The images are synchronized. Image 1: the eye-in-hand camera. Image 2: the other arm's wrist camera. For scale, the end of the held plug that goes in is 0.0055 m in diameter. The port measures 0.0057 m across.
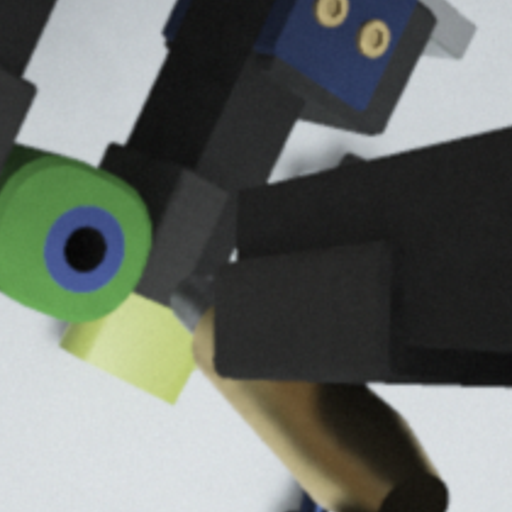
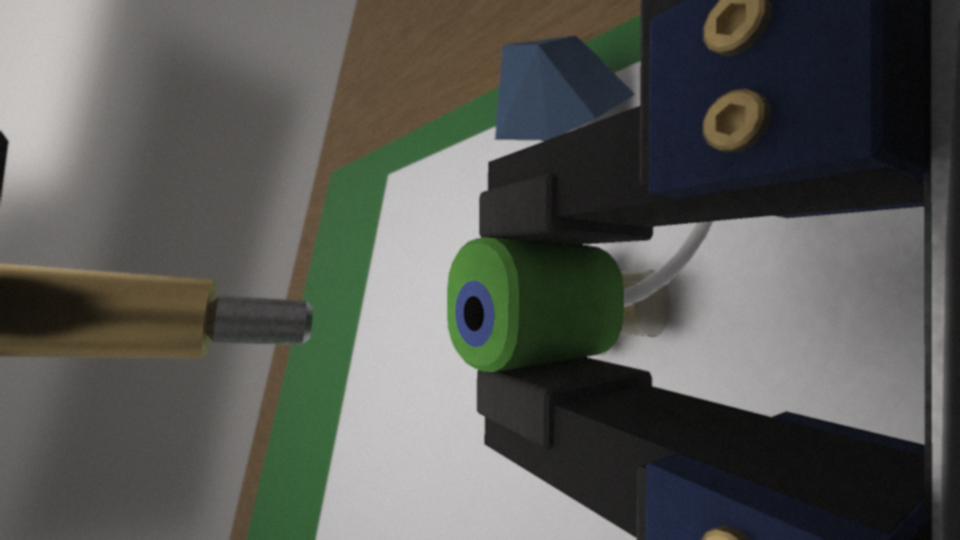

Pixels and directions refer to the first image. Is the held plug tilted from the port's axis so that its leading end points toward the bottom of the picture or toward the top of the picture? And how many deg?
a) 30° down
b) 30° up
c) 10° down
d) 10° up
d

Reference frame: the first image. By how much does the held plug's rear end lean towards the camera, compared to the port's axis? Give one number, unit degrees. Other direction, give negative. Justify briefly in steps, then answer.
Leading end at [193, 297]
30 mm back along its center line: [336, 436]
If it were straight, that would be at [392, 382]
The difference has a component of 24.0 px nearer to the camera
At about 9.34 px/mm, that's 24.0 / 9.34 = 2.6 mm
Its rear end leans asin(2.6 / 30) = 5° that way, so its leading end points further from the camera
=> 5

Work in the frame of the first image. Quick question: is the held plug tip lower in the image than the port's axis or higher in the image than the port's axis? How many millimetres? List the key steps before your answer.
Leading end at [193, 297], port at [85, 249]
Gap along the axis ≈ 25.4 mm
Pushed straight in, it lands at [85, 250]
Its miss has a component of 0.8 px toward the bottom of the picture
Scale that way ≈ 8.32 px/mm
Offset = 0.8 / 8.32 = 0.1 mm
=> Lower, 0.1 mm
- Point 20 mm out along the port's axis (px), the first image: [167, 284]
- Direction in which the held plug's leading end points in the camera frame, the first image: [-0.38, -0.40, 0.83]
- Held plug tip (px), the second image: [310, 322]
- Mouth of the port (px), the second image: [473, 313]
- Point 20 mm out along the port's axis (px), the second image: [352, 320]
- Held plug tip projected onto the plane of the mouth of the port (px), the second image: [473, 313]

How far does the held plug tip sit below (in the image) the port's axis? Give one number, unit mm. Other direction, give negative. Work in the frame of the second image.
0.0
